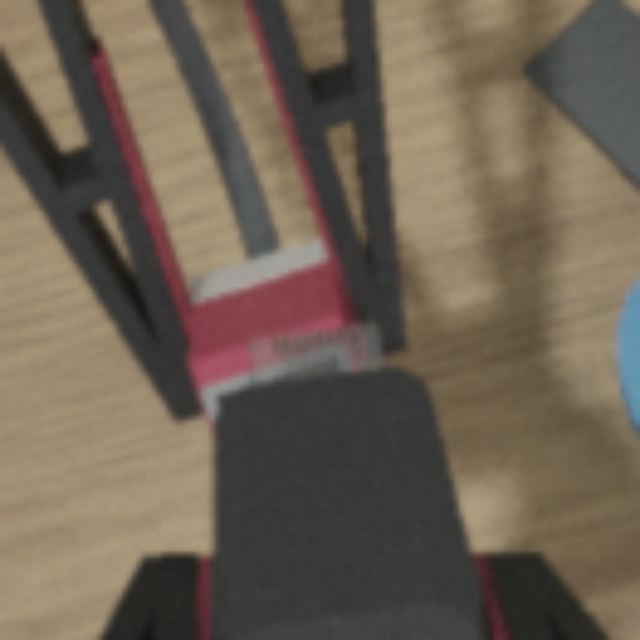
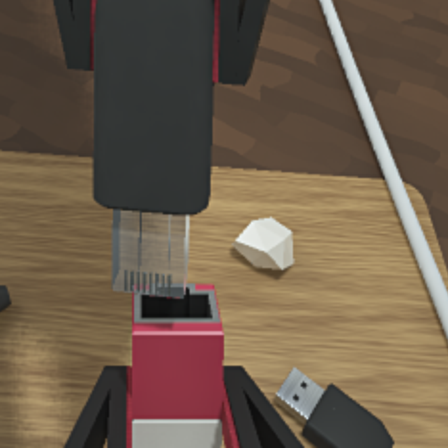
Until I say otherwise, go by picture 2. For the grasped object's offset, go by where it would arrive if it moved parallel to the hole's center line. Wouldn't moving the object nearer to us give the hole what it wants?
No
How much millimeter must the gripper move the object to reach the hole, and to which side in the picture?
4.3 mm to the right
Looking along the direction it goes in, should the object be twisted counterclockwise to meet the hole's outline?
Yes.
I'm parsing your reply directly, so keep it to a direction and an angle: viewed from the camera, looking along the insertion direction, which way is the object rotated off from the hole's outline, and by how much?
clockwise 10°
